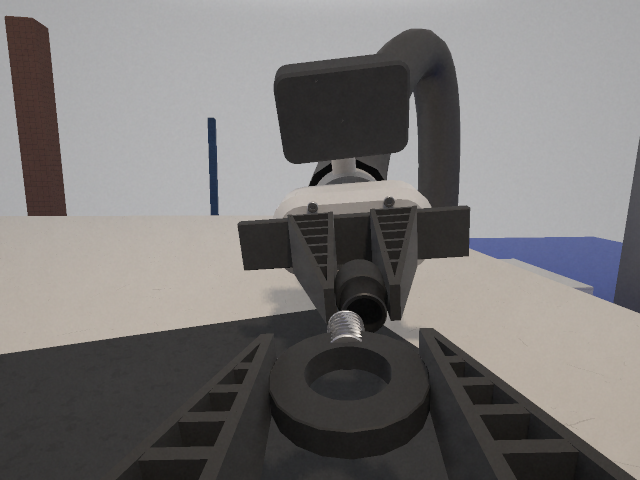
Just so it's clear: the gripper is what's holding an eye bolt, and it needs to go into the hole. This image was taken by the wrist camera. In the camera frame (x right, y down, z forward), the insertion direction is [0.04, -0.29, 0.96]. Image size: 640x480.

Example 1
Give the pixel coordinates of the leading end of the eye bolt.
(345, 326)

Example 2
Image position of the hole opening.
(363, 315)

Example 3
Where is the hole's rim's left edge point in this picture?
(345, 316)

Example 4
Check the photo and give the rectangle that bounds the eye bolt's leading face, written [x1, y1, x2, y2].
[327, 310, 363, 341]

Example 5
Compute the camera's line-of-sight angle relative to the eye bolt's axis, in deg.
29°

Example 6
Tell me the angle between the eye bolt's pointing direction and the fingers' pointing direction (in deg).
0°

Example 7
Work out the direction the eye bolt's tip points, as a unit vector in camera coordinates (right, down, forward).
[0.04, -0.29, 0.96]

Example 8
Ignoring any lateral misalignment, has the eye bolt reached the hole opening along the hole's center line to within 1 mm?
no

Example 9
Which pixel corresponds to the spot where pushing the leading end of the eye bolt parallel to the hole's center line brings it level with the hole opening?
(345, 317)
